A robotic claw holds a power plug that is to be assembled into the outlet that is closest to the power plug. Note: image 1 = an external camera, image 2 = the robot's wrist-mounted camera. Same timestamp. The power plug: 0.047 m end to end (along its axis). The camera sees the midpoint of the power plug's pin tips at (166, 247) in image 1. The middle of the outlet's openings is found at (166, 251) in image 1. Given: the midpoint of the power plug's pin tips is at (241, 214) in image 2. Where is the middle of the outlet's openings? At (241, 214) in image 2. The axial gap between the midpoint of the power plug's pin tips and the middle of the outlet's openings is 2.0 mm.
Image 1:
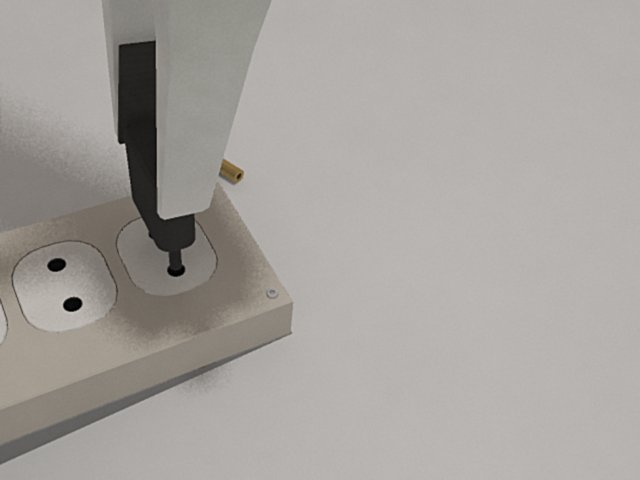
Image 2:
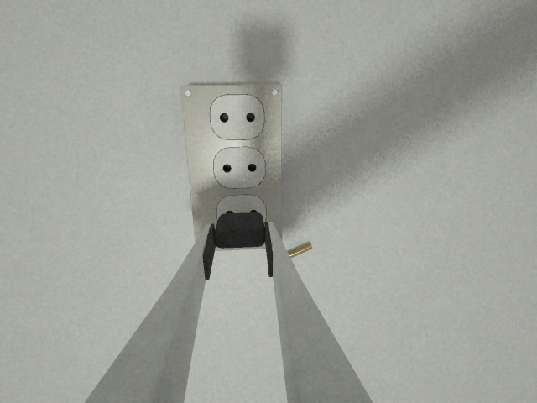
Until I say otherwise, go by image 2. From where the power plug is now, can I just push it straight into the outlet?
Yes. It's lined up and straight, so push it straight in.
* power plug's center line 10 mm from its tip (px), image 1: (164, 228)
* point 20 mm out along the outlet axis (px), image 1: (162, 212)
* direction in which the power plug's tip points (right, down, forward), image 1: [-0.08, 0.67, 0.74]
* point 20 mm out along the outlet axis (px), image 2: (240, 222)
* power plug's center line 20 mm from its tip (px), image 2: (240, 223)
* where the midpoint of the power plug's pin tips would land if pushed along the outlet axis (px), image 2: (241, 213)
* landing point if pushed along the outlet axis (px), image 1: (166, 251)
